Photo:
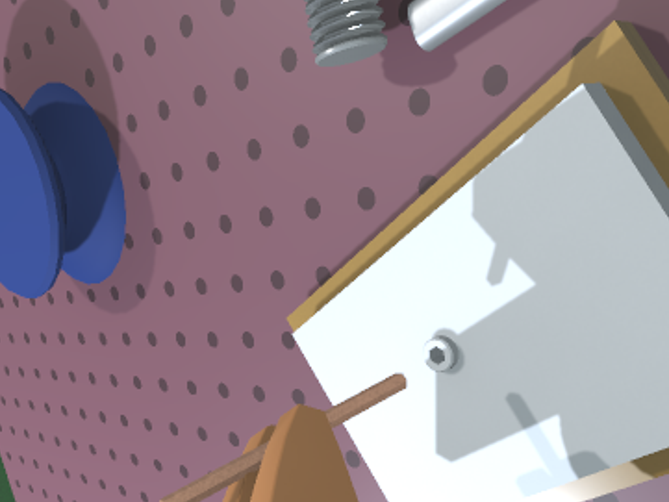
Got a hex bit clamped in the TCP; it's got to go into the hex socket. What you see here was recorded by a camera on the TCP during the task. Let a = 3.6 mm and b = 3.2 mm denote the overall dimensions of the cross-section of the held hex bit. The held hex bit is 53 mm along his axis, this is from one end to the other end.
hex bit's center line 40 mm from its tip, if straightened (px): (257, 453)
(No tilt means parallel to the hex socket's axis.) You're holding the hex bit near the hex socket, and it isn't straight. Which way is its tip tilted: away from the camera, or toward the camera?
toward
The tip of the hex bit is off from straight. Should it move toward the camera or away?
away
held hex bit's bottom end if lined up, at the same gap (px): (389, 379)
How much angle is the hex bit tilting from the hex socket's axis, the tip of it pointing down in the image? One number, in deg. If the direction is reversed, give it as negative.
-1.4
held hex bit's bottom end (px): (402, 379)
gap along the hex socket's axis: 17.2 mm
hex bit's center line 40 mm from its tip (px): (229, 473)
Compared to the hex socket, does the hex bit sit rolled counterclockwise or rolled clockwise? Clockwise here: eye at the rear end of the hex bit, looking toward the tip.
clockwise
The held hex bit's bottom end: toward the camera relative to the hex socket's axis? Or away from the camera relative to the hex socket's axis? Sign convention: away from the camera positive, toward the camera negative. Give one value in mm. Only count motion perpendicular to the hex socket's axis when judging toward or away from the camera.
-2.7
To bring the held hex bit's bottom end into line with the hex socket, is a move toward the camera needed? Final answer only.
no
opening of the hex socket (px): (436, 355)
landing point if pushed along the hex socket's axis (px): (448, 356)
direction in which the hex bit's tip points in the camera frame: [0.83, -0.43, 0.36]
